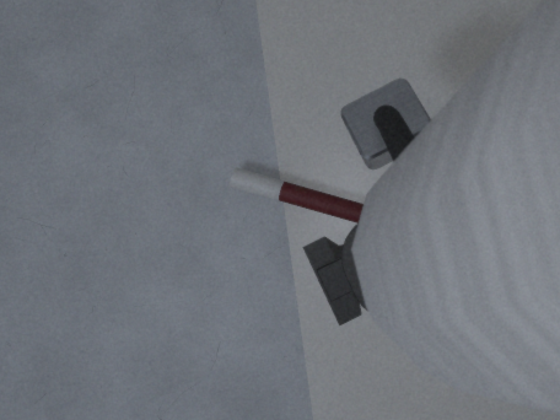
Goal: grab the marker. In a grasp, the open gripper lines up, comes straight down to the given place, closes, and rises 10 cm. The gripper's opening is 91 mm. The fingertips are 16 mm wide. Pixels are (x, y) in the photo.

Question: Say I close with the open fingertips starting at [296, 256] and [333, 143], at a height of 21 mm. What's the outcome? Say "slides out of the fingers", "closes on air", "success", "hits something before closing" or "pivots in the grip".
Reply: closes on air
